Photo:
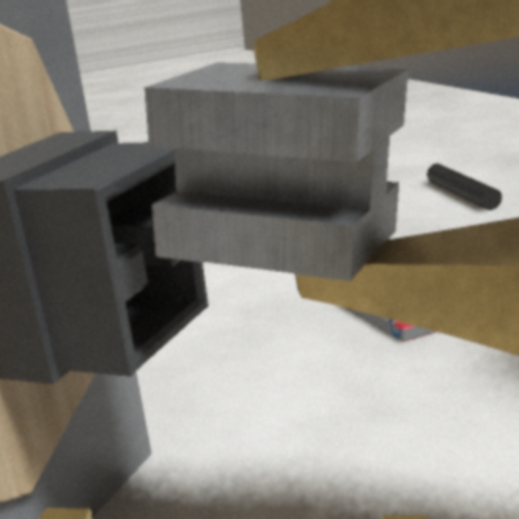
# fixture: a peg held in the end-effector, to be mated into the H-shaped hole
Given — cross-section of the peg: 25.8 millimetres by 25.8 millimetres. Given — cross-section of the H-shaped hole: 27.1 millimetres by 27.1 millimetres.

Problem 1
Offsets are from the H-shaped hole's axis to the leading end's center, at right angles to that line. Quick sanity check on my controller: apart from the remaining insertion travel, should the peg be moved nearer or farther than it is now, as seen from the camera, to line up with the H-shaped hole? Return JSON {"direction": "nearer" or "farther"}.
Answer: {"direction": "farther"}
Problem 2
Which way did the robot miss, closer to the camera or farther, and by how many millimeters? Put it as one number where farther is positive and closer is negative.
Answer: -6.0 mm
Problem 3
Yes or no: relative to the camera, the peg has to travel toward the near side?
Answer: No
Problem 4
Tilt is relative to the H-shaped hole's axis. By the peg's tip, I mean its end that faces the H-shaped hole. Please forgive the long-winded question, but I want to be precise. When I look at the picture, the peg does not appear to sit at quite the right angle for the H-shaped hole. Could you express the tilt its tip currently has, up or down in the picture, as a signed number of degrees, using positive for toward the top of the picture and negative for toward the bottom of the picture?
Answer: +5°
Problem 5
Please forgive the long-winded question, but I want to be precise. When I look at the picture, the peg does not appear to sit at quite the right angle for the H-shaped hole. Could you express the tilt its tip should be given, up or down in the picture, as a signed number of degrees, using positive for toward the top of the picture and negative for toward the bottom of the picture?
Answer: -5°
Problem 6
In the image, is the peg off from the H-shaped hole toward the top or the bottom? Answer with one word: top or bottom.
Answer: top
